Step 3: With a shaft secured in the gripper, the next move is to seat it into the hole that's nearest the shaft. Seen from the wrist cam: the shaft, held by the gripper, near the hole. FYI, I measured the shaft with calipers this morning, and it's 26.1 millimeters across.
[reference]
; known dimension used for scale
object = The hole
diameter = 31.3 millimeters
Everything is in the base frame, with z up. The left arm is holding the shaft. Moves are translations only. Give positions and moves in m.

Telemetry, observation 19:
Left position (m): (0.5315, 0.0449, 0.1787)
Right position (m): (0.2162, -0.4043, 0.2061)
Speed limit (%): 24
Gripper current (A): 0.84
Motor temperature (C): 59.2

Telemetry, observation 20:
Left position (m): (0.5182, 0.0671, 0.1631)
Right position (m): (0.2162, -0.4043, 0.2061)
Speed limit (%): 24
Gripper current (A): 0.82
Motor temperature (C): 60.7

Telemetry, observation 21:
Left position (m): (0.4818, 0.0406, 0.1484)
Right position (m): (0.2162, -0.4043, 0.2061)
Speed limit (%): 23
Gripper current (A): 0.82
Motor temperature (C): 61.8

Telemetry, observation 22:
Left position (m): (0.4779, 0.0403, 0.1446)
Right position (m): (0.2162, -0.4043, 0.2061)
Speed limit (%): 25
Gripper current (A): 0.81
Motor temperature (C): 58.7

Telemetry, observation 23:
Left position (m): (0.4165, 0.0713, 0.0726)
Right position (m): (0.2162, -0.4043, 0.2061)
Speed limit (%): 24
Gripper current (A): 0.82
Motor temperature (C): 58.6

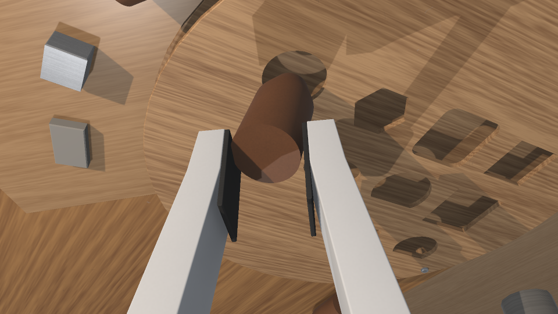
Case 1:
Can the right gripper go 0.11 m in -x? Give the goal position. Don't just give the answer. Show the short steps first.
Now at (0.2162, -0.4043, 0.2061)
Move by (-0.1100, 0.0000, 0.0000)
x: 0.2162 - 0.1100 = 0.1062
y: -0.4043 + 0.0000 = -0.4043
z: 0.2061 + 0.0000 = 0.2061
Answer: (0.1062, -0.4043, 0.2061)

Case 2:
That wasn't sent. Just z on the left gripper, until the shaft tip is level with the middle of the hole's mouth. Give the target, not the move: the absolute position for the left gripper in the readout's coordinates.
(0.4165, 0.0713, 0.0642)
